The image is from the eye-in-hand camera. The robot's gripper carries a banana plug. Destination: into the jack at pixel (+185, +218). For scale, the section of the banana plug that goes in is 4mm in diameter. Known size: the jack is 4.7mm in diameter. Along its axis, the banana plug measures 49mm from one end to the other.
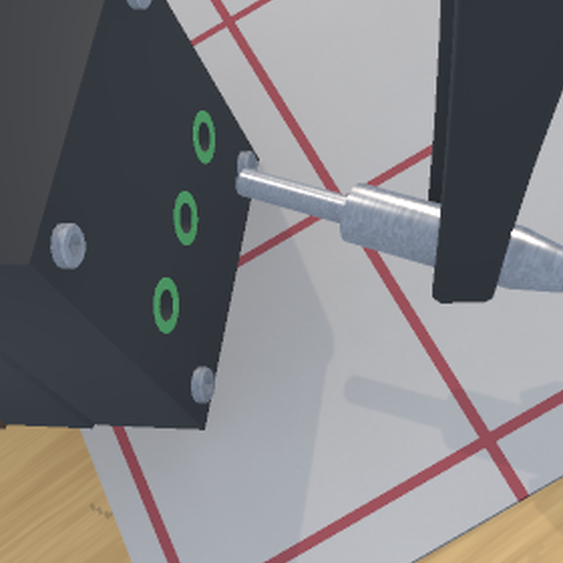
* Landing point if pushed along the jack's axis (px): [163, 183]

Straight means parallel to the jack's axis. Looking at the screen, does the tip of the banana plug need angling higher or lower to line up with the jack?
Lower
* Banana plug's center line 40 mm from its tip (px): [505, 254]
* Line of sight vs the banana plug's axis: 63°
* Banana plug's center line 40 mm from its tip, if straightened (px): [521, 172]
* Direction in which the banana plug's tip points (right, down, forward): [-0.89, -0.29, 0.35]
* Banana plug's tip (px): [240, 180]
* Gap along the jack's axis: 12 mm

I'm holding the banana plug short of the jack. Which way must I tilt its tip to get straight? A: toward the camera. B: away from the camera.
A

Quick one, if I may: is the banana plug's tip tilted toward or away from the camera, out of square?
Away

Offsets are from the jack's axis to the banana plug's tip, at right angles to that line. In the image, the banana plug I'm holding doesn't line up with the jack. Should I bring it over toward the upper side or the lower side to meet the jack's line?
lower

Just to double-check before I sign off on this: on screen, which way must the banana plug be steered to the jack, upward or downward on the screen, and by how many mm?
Downward, 5 mm

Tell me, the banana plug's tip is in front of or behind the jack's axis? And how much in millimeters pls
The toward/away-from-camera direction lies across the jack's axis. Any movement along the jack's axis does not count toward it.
In front, 7 mm

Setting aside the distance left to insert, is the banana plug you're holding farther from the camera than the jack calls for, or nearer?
Nearer
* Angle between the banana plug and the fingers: 80°
